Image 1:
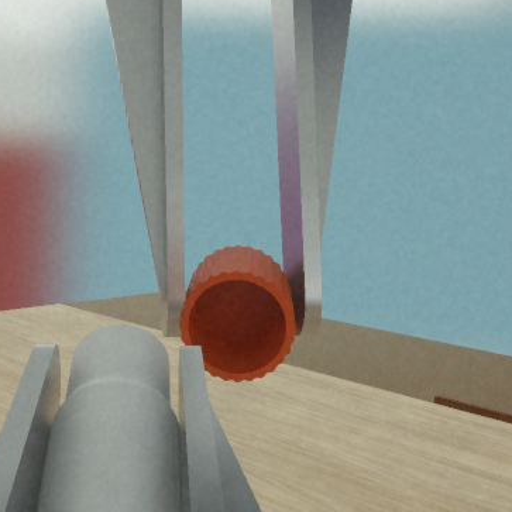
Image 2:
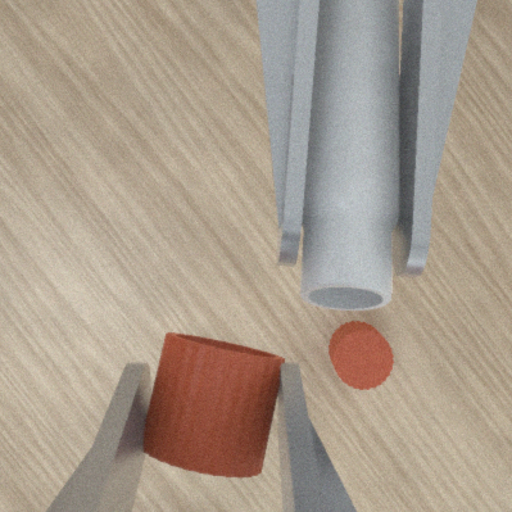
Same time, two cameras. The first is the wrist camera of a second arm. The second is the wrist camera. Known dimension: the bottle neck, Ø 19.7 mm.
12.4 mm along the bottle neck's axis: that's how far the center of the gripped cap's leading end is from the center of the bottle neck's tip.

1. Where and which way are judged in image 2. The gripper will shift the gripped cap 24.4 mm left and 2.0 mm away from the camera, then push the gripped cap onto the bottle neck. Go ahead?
Not yet. That move goes the wrong way. Swing the gripped cap's rear end 8 degrees right and 15 degrees towards the camera, pivoting on its leading end. Shift the gripped cap 24.4 mm right and 2.0 mm away from the camera. Then guide it straight on.

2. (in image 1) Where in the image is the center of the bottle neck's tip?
[121, 363]

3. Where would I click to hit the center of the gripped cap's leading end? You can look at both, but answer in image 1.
[236, 327]

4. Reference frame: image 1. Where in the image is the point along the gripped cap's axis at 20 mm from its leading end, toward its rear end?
[238, 298]

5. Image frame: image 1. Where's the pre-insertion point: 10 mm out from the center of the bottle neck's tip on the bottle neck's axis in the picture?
[123, 333]

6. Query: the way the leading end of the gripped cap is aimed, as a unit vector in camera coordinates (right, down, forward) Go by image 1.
[-0.12, 0.15, -0.98]

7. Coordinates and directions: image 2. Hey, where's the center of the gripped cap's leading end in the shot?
[225, 345]

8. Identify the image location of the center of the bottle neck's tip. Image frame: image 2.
[345, 298]

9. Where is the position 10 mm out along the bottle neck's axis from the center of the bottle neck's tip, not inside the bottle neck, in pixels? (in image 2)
[343, 344]

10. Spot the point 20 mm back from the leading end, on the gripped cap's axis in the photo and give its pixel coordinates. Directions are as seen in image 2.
[203, 444]

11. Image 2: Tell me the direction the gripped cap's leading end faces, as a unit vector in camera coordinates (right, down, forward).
[0.21, -0.97, 0.14]

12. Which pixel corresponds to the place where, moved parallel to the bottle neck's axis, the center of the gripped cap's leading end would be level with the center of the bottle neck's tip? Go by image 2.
[231, 288]

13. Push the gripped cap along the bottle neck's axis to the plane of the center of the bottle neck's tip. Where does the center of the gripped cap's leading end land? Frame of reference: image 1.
[242, 364]
